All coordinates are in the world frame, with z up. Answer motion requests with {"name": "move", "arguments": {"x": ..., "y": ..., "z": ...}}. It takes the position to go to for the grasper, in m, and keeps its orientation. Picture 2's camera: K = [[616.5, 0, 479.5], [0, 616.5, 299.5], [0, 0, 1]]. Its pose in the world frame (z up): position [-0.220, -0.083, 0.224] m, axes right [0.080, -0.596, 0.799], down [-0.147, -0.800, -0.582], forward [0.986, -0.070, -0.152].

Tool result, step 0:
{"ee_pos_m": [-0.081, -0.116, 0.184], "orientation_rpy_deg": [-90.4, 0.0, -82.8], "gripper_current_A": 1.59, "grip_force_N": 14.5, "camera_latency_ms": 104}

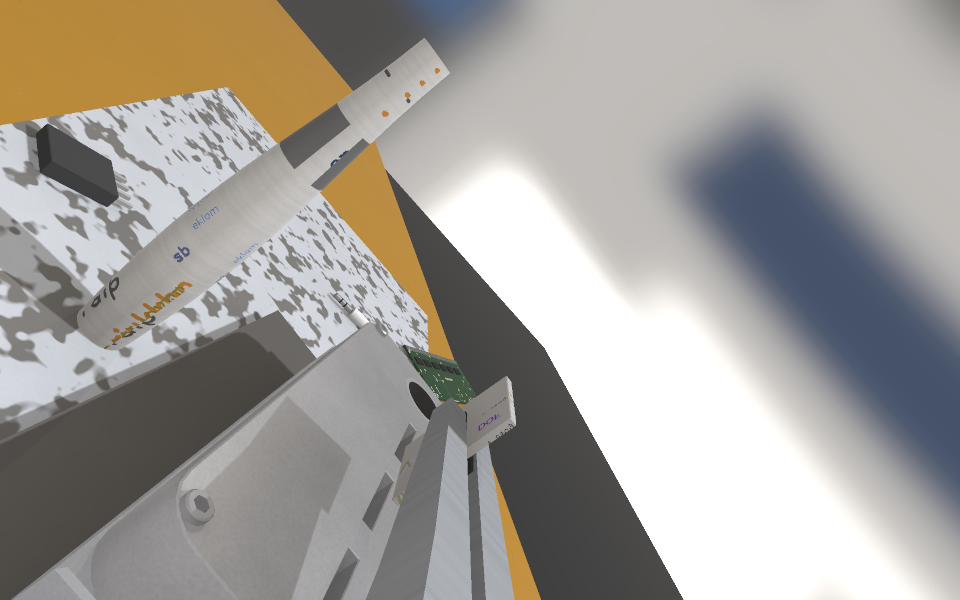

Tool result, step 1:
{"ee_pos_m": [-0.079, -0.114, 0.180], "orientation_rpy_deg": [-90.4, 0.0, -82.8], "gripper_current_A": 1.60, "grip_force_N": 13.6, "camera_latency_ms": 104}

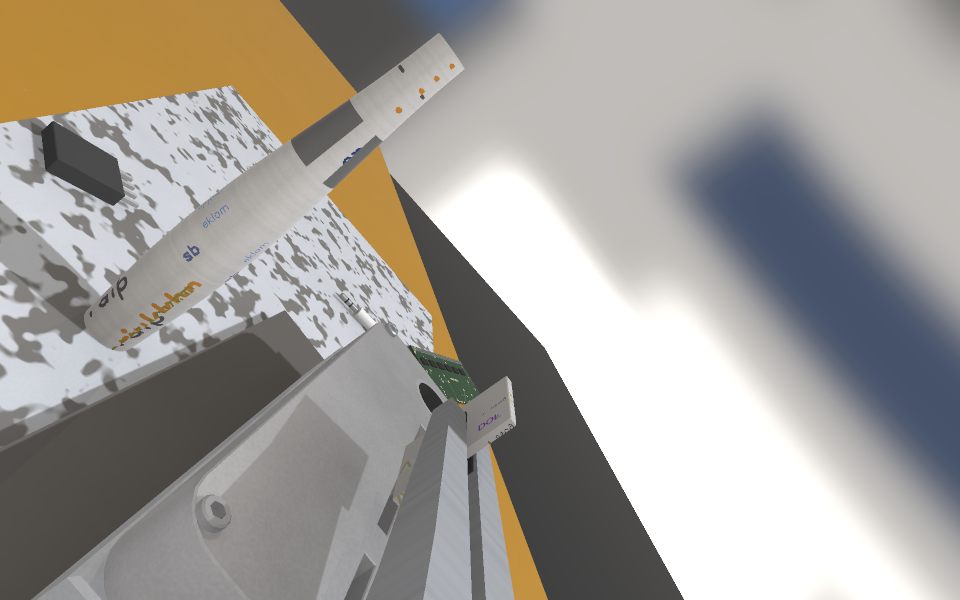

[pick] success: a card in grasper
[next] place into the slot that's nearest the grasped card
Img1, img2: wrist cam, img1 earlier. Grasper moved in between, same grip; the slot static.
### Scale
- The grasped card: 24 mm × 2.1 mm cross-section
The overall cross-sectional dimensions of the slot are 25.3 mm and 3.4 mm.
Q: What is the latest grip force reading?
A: 13.6 N
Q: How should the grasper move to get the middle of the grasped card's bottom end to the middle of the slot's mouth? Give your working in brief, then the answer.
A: Now at [-0.079, -0.114, 0.180]
Move by [0.006, -0.006, -0.009]
x: -0.079 + 0.006 = -0.073
y: -0.114 - 0.006 = -0.120
z: 0.180 - 0.009 = 0.171
Answer: {"name": "move", "arguments": {"x": -0.073, "y": -0.120, "z": 0.171}}
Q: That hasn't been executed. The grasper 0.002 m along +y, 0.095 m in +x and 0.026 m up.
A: {"name": "move", "arguments": {"x": 0.016, "y": -0.112, "z": 0.206}}
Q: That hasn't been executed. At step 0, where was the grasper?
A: [-0.081, -0.116, 0.184]
